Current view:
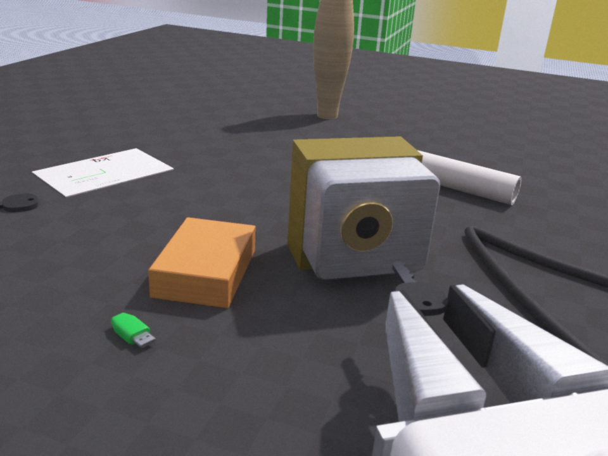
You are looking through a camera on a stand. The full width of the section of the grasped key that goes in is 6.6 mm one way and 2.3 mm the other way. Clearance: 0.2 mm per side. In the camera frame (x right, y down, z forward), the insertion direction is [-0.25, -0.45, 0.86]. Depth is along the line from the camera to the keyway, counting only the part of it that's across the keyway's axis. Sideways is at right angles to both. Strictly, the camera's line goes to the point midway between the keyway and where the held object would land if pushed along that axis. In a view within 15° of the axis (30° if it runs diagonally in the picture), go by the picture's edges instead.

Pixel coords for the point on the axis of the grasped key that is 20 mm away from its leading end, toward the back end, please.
(412, 285)
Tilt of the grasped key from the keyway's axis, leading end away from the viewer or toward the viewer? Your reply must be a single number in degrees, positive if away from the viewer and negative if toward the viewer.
1
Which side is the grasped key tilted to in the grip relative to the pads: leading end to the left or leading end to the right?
Right
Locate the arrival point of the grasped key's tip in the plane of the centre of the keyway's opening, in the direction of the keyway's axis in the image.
(373, 231)
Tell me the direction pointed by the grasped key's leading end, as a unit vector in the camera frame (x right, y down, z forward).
[-0.21, -0.46, 0.86]
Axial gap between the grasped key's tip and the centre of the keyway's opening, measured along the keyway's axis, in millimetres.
32.6 mm
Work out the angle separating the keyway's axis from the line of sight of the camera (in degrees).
34°
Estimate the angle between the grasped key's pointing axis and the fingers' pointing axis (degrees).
4°
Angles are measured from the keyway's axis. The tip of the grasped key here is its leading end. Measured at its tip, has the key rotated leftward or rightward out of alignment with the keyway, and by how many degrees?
Rightward, 2°
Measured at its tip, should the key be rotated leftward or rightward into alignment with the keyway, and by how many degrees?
Leftward, 2°
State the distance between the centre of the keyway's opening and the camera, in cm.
32.1 cm
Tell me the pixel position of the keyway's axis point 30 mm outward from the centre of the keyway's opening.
(389, 256)
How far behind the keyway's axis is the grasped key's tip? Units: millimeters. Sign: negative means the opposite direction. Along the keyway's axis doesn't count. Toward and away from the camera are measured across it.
3.7
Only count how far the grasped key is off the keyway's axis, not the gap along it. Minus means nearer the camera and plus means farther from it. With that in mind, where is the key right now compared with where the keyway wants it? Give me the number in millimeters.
+3.7 mm
